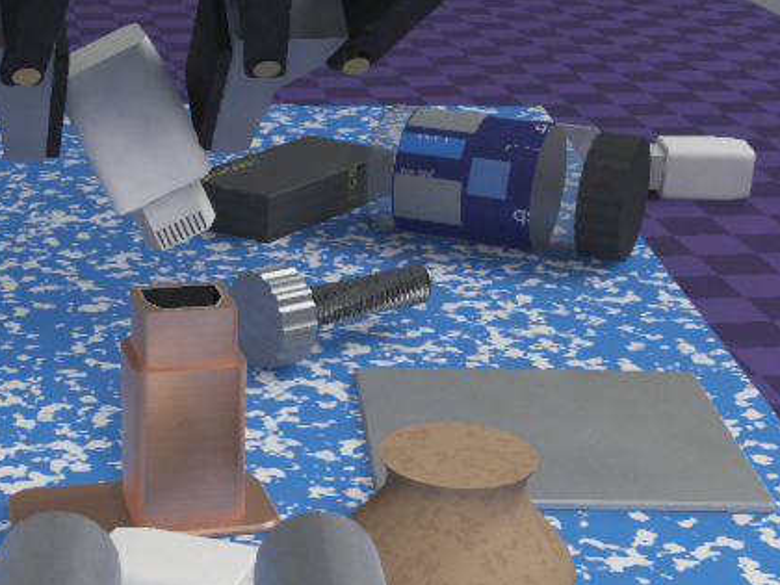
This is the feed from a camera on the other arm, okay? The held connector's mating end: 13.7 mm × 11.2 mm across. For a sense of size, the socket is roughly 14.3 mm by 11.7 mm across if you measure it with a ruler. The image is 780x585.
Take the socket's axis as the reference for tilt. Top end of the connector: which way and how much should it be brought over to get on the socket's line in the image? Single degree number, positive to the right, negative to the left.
24°
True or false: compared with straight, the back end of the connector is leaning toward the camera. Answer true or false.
true
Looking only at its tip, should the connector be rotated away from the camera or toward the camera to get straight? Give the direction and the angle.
Toward the camera, 5°
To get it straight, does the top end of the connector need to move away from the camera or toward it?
Away
